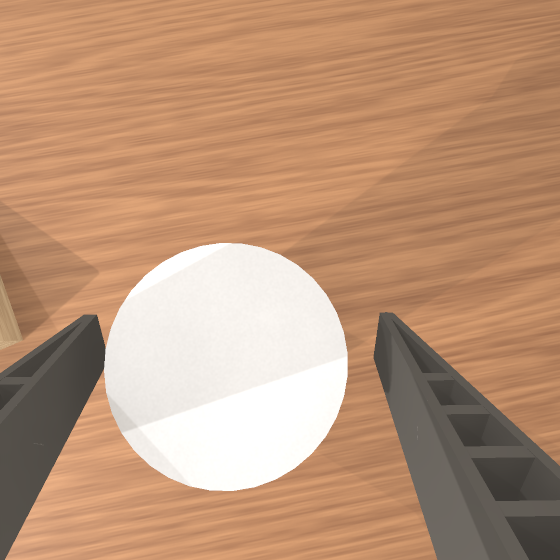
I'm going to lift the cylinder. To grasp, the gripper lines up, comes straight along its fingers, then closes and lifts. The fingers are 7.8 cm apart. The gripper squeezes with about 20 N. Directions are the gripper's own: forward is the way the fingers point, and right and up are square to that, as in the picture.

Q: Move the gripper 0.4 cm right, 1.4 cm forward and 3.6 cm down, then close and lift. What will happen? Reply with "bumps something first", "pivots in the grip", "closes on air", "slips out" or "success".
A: success

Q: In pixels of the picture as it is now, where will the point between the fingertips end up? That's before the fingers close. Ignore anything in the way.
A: (259, 395)

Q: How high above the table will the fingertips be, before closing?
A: 5.6 cm
